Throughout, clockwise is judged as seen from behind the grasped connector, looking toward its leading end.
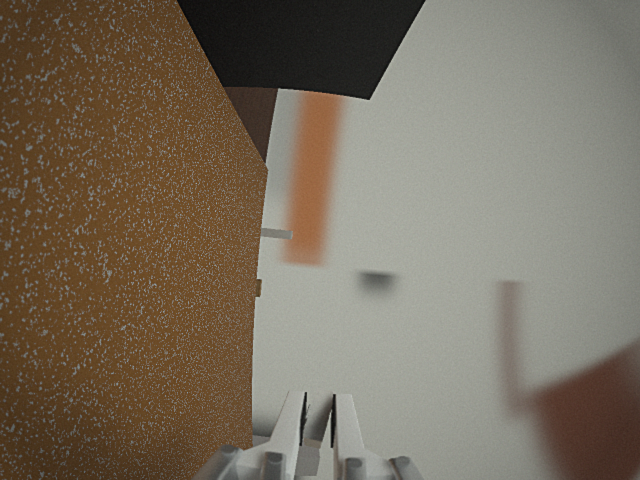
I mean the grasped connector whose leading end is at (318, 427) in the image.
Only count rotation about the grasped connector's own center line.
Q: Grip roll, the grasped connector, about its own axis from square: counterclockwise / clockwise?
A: clockwise

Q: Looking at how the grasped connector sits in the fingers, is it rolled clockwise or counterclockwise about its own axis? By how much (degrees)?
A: 11° clockwise
